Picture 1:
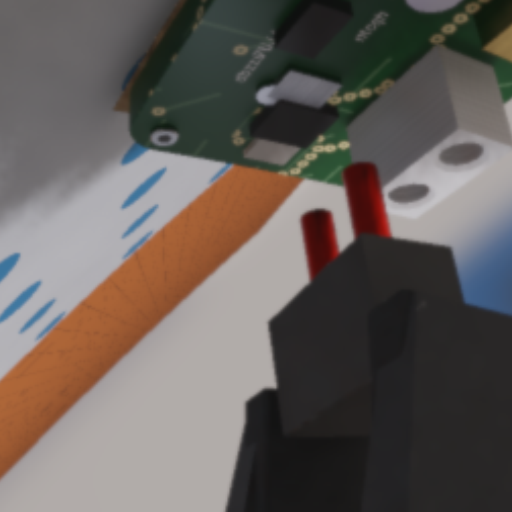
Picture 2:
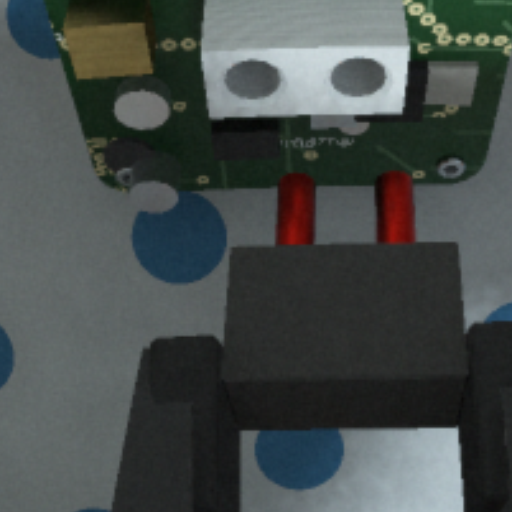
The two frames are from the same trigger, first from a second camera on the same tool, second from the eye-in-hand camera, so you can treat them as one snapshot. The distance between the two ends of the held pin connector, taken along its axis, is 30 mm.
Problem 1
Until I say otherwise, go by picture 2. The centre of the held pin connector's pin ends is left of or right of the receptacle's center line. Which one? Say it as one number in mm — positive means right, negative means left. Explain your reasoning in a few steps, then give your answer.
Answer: Tip at (345, 183), receptacle at (305, 82)
Gap along the axis ≈ 3.4 mm
Pushed straight in, it lands at (343, 162)
Its miss has a component of 33.9 px right
Scale that way ≈ 8.38 px/mm
Offset = 33.9 / 8.38 = 4.0 mm
Answer: 4.0

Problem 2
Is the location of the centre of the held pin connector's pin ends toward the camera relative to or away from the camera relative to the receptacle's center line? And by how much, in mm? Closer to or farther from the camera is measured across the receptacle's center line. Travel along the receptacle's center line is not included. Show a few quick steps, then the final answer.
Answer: Picture 2: tip at (345, 183), receptacle at (305, 82)
Picture 1: tip at (337, 195), receptacle at (435, 177)
Let g be the gap along the axis, d the offset away from picture 2's camera, and s the offset to the right in picture 2
s ≈ 4.1 mm
In picture 2 it looks 12.7 mm out along the axis: 0.7 g + 0.72 d - 0.02 s = 12.7
In picture 1 it looks -0.4 mm out along the axis: 0.87 g - 0.33 d + 0.36 s = -0.4
Solving: g = 3.3 mm, d = 14.5 mm
Answer: away, 14.5 mm

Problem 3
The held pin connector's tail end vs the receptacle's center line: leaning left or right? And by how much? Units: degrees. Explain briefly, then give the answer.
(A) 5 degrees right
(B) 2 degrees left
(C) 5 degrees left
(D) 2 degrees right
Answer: Tip at (345, 183)
30 mm back along its center line: (346, 402)
If it were straight, that would be at (358, 402)
The difference has a component of 12.4 px left
At about 9.35 px/mm, that's 12.4 / 9.35 = 1.3 mm
Its tail end leans asin(1.3 / 30) = 2° that way, so its tip points right
Answer: B

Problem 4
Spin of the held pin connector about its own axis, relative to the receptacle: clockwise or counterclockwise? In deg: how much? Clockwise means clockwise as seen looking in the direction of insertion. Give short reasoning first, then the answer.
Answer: Across its tip, its midline runs from (278, 185) to (411, 182)
Matched to the receptacle, that would run from (278, 182) to (411, 185)
So it's rolled about 3° counterclockwise
Answer: counterclockwise, 3 degrees
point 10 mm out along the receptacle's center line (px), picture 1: (447, 239)
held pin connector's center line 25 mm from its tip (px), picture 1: (368, 366)
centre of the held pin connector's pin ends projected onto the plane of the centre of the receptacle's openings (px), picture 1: (334, 174)

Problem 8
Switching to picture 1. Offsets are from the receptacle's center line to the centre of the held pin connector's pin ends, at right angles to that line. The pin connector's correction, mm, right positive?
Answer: 13.8 mm

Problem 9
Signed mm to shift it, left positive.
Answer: -13.8 mm
